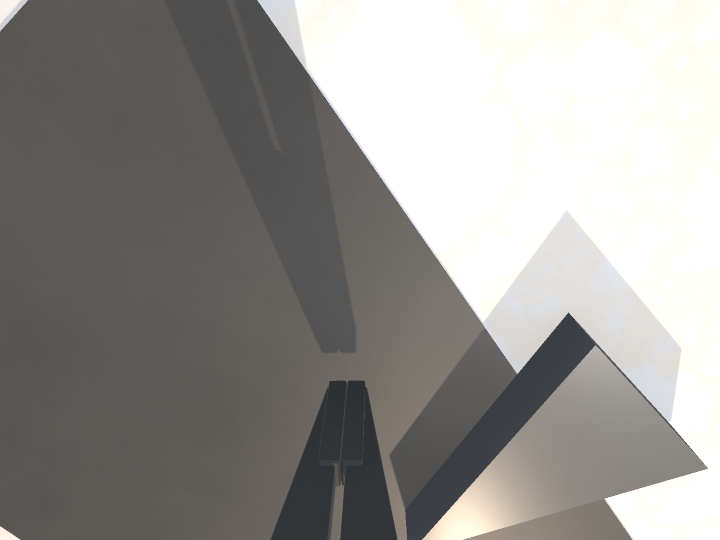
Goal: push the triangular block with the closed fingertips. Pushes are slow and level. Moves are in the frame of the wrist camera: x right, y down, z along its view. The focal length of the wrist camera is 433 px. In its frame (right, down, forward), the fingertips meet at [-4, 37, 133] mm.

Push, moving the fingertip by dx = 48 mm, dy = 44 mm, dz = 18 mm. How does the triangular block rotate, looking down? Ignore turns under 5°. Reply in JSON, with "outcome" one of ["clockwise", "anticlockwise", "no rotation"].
{"outcome": "anticlockwise"}

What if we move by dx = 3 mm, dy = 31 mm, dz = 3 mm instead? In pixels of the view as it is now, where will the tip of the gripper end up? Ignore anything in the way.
[356, 488]
